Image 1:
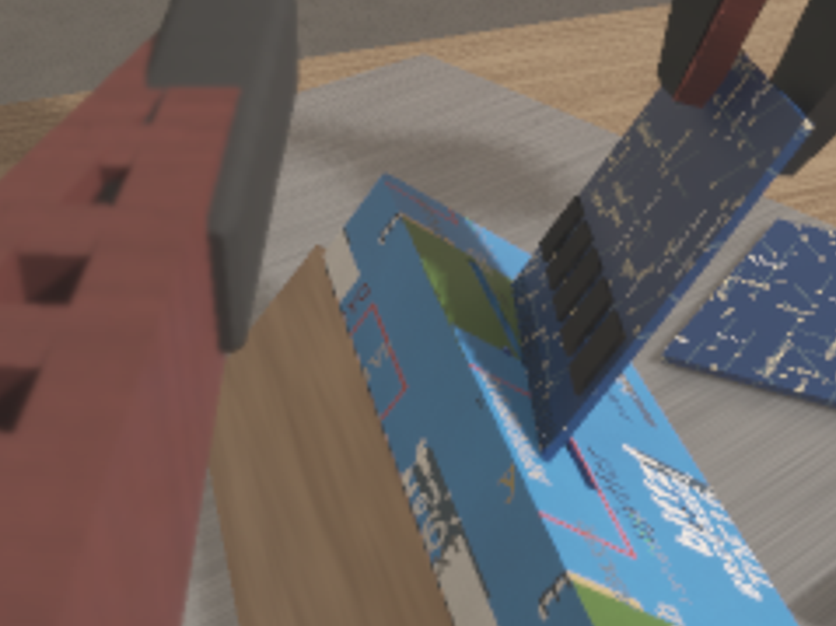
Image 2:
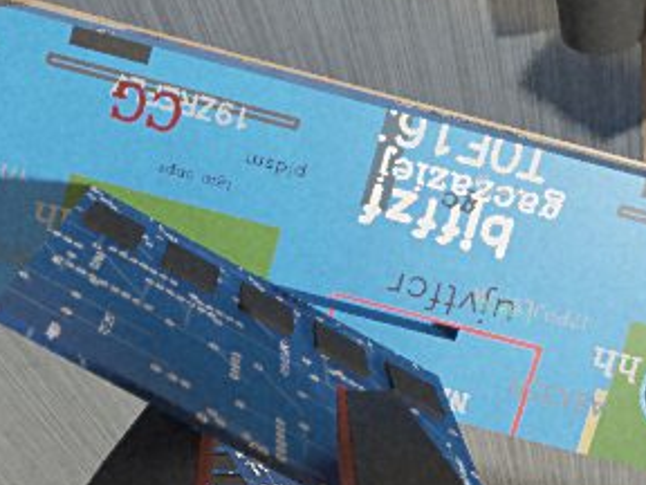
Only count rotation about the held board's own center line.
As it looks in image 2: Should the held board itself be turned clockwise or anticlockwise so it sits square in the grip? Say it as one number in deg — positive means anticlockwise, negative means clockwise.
+30
